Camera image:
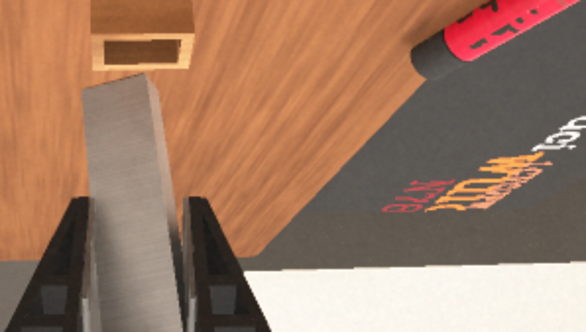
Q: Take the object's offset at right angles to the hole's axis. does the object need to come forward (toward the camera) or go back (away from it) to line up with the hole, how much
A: forward, 4 mm
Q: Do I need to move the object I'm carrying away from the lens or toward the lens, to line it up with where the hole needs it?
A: I need to move it toward the lens.
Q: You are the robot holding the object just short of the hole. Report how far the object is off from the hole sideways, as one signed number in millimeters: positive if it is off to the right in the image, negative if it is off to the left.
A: -5 mm
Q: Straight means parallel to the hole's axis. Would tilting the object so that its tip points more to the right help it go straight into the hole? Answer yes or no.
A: yes
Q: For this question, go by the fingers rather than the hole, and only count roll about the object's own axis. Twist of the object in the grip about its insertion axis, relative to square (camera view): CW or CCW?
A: CCW
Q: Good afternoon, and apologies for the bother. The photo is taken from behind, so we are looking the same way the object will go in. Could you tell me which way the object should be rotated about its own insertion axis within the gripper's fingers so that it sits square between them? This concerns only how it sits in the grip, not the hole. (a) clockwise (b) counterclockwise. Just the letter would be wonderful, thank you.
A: a
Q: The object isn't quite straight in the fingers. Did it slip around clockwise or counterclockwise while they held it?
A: It slipped around counterclockwise, 17 degrees.
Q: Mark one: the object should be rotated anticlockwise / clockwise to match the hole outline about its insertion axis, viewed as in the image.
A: clockwise
